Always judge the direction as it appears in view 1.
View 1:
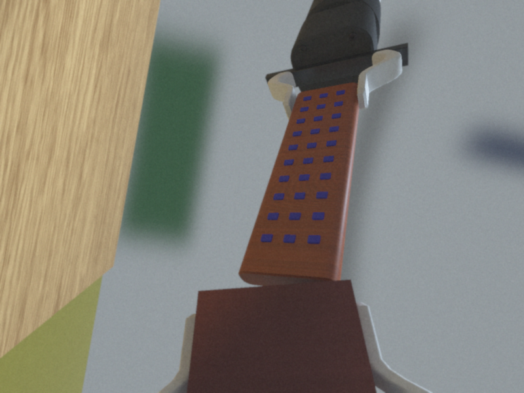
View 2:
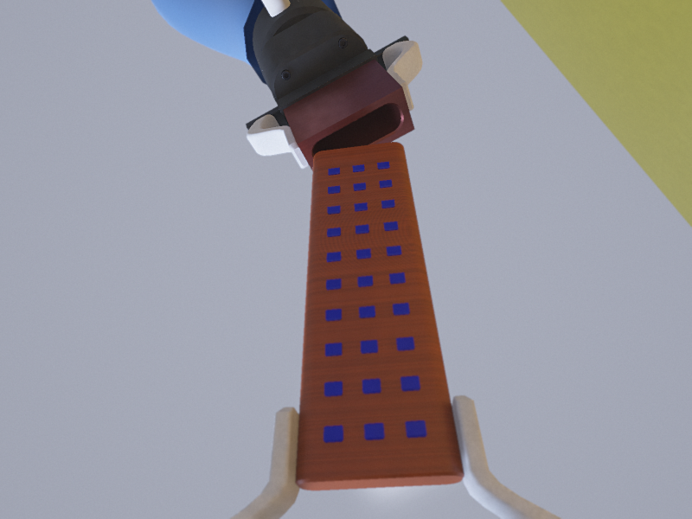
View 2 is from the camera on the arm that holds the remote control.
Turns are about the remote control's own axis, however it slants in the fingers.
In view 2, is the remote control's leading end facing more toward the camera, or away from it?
Away
